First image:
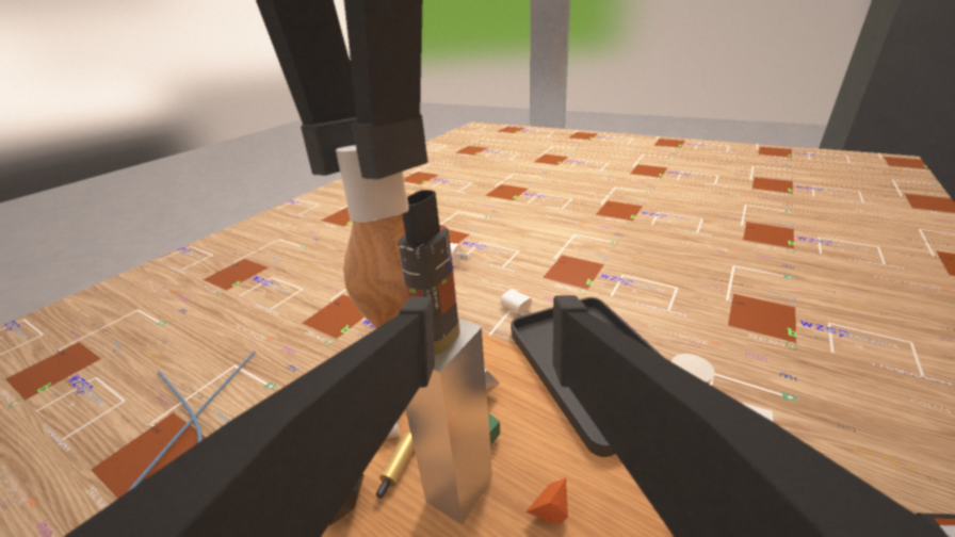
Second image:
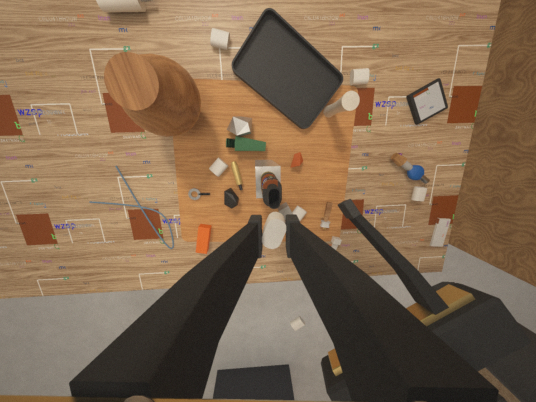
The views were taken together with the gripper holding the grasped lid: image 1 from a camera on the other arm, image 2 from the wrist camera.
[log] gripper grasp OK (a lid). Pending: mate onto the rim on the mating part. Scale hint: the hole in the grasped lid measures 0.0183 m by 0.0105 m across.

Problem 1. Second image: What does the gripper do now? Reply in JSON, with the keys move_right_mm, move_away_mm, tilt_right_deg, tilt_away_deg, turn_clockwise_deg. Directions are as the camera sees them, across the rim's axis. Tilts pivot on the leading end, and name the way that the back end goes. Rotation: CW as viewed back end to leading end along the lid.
{"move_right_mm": 6.1, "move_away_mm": -20.1, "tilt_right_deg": 3, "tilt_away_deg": 7, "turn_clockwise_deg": -23}
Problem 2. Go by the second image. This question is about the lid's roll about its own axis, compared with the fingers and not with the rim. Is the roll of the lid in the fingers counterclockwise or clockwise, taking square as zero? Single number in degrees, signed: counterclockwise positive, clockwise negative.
-23.0
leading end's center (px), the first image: (379, 214)
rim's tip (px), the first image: (418, 197)
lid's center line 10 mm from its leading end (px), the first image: (375, 186)
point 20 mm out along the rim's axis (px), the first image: (411, 146)
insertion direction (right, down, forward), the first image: [0.06, 0.85, 0.52]
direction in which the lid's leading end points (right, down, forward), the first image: [0.07, 0.91, 0.40]
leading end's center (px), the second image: (273, 224)
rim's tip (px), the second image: (274, 198)
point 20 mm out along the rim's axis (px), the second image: (276, 205)
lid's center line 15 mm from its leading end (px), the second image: (273, 230)
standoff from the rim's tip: 1.3 mm
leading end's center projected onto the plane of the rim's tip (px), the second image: (273, 224)
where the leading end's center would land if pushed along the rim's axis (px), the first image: (380, 217)
